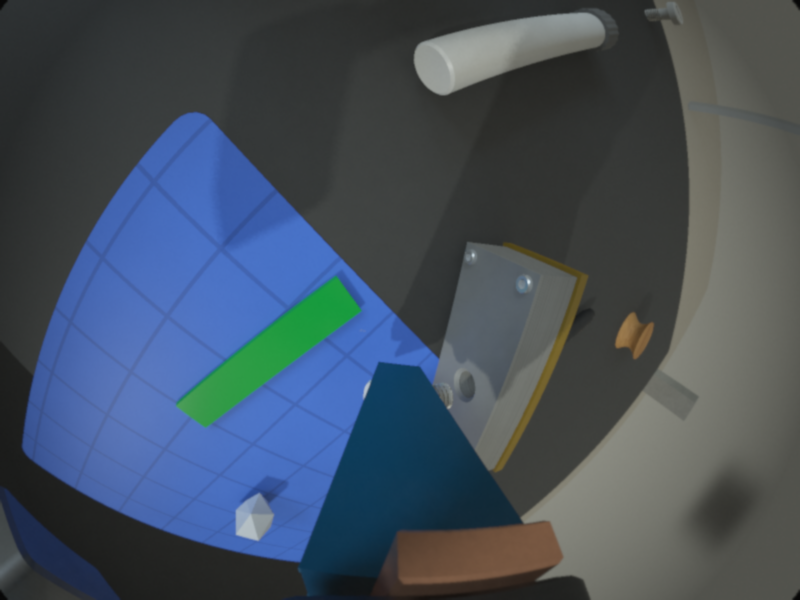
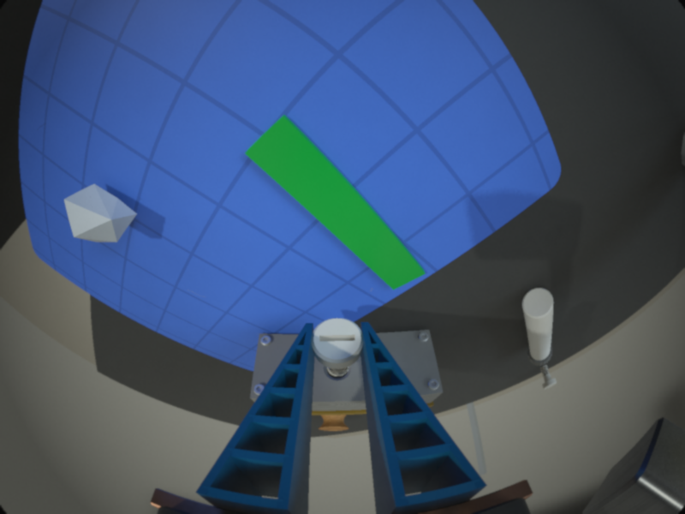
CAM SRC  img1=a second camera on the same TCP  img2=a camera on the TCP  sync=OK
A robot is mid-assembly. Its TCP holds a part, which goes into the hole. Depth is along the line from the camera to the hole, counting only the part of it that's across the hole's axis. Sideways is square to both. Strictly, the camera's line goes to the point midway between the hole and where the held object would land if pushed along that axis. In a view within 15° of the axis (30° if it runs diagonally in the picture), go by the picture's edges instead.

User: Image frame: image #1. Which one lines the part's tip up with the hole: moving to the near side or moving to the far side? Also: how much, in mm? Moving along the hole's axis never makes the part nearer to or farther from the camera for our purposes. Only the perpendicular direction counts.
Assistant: 3.6 mm to the far side
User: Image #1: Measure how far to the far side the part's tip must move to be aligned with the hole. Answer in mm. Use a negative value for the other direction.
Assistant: 3.6
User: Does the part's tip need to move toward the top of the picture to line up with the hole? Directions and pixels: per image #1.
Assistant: Yes
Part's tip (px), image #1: (445, 395)
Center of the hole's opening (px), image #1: (464, 385)
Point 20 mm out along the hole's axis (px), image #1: (427, 392)
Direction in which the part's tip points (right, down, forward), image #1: [0.90, -0.01, 0.44]
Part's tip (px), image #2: (337, 366)
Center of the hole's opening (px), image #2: (337, 367)
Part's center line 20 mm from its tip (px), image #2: (337, 351)
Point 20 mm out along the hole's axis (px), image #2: (337, 354)
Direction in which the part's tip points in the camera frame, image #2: [-0.01, 0.72, 0.70]
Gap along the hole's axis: 13.3 mm
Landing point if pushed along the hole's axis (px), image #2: (338, 374)
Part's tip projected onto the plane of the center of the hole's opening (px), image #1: (469, 390)
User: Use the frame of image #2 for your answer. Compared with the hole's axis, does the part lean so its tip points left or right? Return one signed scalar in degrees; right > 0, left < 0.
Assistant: 0
